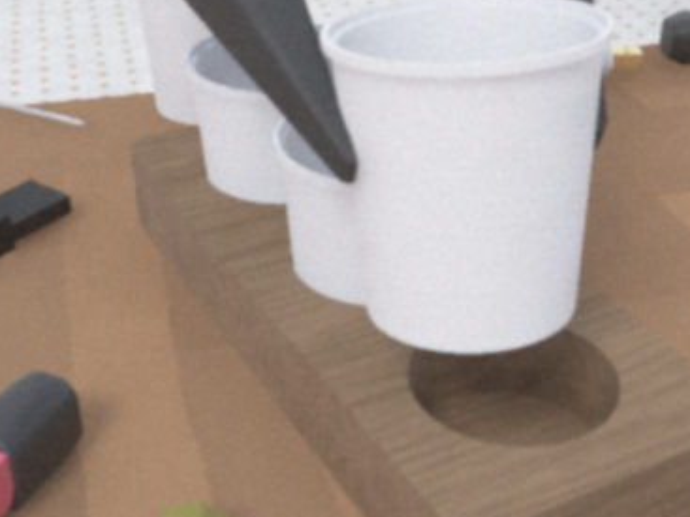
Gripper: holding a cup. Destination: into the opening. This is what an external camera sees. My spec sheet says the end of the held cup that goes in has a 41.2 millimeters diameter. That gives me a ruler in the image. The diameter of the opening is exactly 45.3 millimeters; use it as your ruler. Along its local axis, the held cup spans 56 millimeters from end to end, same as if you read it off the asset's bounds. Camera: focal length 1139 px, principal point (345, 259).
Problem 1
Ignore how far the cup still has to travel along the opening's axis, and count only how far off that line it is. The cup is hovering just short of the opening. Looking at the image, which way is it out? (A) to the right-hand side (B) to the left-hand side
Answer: B
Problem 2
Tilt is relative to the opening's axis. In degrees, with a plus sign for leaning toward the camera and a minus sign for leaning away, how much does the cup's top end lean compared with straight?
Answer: -6.0°
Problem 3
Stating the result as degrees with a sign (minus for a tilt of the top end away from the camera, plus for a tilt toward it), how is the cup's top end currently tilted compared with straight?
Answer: -6.0°
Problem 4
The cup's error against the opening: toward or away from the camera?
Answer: Toward
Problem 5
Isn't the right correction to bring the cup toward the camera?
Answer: No
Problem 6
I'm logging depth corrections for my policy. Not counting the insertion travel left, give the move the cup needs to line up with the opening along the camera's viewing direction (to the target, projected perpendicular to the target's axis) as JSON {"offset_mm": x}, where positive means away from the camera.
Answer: {"offset_mm": 6.1}
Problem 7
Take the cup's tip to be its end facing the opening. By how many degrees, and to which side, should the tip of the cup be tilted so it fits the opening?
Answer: 4.3° to the left
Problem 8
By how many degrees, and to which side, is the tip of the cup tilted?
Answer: 4.3° to the right
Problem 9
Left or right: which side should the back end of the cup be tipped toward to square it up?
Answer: Right
